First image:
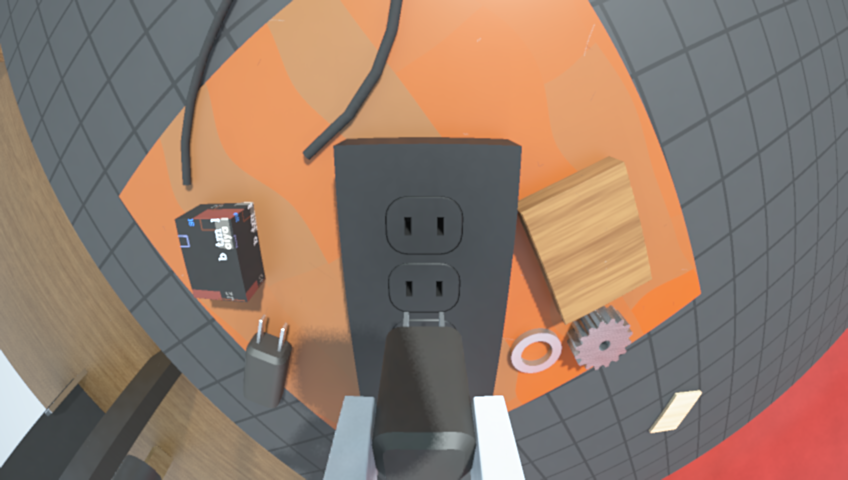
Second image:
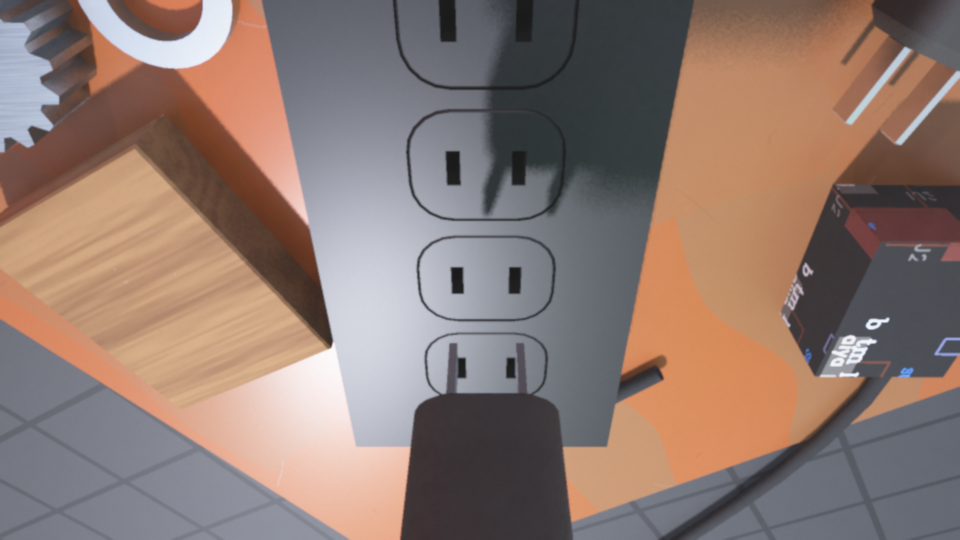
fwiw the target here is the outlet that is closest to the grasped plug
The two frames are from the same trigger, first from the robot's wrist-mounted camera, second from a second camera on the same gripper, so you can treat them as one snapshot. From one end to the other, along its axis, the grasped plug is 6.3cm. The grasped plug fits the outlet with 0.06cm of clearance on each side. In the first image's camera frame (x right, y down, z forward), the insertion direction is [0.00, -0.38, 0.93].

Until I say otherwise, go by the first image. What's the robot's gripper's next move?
It's lined up and straight, so slide it straight in.
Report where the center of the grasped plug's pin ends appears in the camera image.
(423, 318)
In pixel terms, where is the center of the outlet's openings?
(424, 288)
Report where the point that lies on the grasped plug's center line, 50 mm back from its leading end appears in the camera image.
(423, 426)
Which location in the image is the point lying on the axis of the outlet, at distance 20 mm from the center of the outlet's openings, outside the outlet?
(424, 315)
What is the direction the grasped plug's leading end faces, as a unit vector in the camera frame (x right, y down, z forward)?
[0.00, -0.38, 0.93]
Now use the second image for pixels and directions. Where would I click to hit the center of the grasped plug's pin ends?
(486, 353)
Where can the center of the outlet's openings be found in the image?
(486, 280)
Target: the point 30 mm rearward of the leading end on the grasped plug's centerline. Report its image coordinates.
(486, 491)
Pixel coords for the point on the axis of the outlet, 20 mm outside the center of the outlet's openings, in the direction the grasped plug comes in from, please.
(486, 345)
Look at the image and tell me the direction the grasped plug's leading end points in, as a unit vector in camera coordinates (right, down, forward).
[0.00, -0.62, 0.78]
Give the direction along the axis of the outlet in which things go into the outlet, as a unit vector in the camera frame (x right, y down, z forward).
[0.00, -0.62, 0.78]
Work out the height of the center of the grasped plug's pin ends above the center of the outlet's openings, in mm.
22 mm
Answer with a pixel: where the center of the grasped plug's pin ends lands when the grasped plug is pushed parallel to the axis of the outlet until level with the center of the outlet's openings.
(486, 280)
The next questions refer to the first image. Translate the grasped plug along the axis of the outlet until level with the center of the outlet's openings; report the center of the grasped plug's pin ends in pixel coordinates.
(423, 288)
